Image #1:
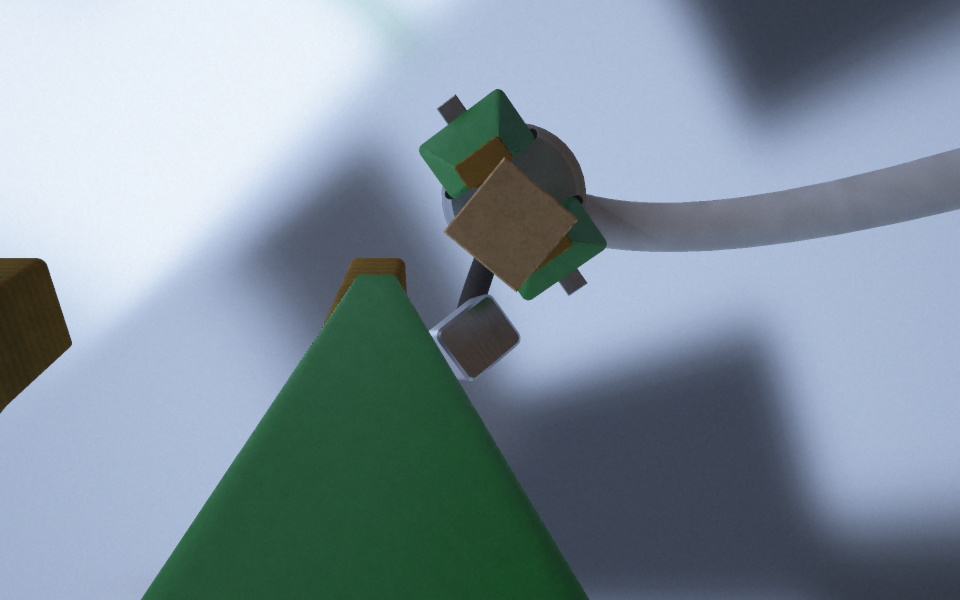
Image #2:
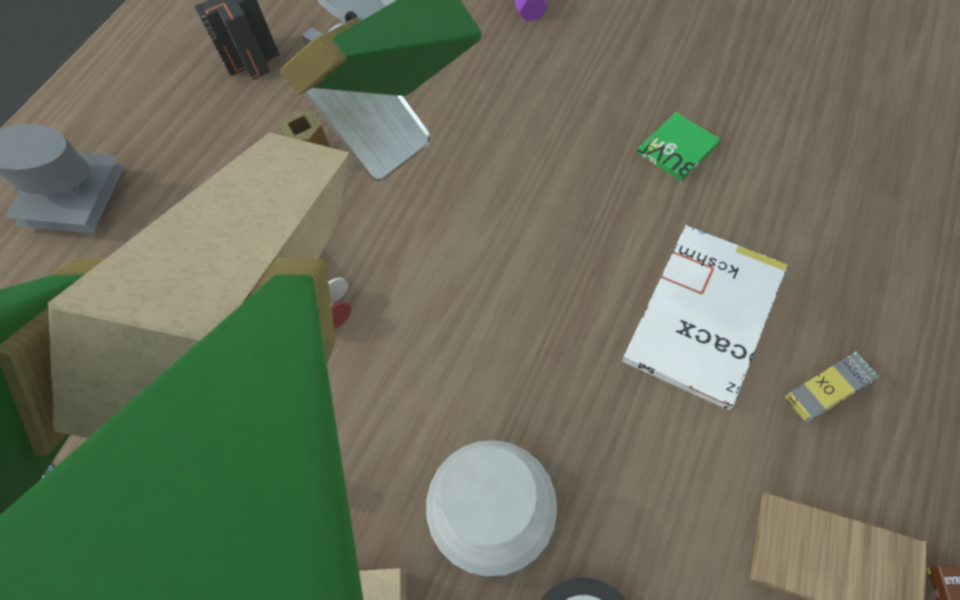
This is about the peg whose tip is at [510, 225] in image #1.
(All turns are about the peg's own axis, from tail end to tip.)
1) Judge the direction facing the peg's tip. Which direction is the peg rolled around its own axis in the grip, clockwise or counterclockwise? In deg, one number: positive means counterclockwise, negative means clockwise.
15
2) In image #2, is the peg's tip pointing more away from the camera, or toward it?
away
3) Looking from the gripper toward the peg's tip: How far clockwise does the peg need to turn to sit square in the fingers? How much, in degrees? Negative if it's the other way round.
-15
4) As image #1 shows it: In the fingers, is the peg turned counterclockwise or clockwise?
counterclockwise
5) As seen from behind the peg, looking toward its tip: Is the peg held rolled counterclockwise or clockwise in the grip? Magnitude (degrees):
clockwise, 15 degrees
